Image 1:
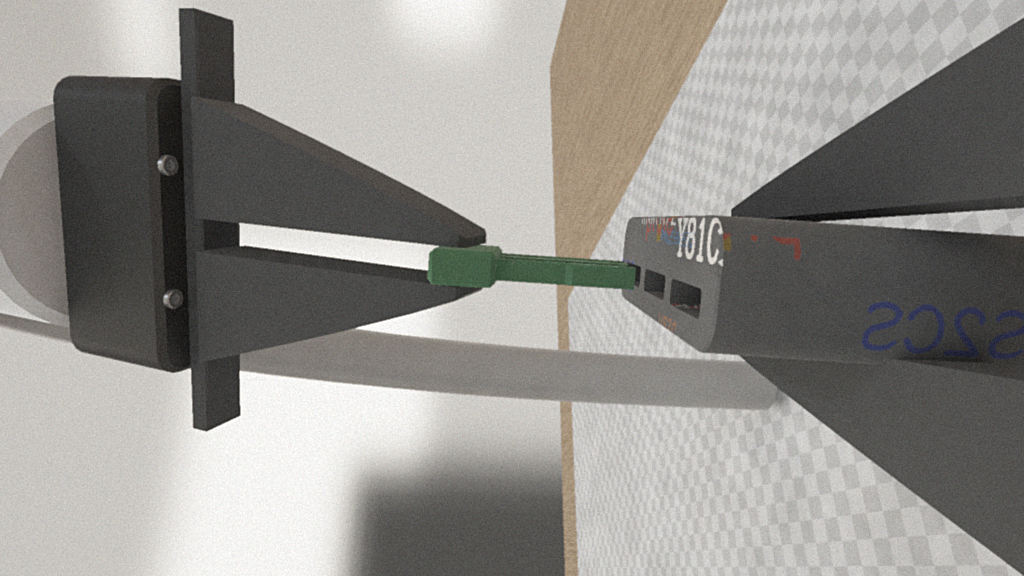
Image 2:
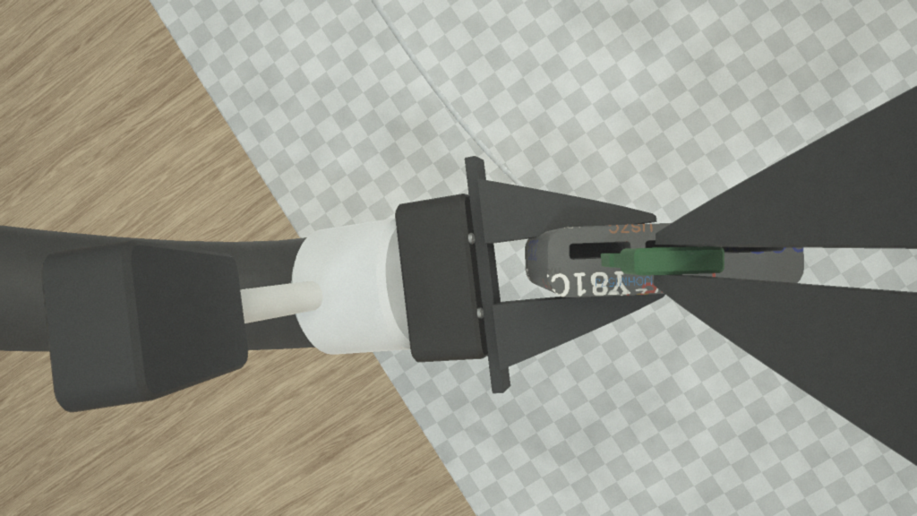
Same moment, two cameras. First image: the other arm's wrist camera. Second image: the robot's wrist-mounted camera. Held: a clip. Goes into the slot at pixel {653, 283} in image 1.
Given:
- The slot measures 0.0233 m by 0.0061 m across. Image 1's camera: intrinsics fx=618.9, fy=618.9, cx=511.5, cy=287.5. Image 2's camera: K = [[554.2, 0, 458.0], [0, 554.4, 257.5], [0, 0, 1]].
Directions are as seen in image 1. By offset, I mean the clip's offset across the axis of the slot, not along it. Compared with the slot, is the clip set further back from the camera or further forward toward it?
Further forward
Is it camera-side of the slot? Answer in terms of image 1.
Yes.
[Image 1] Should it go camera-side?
No.
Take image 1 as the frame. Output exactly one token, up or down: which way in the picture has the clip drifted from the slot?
up
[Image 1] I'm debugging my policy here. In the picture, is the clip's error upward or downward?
Upward
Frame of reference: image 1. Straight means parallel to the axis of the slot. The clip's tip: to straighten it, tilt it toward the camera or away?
Away, by 2°.
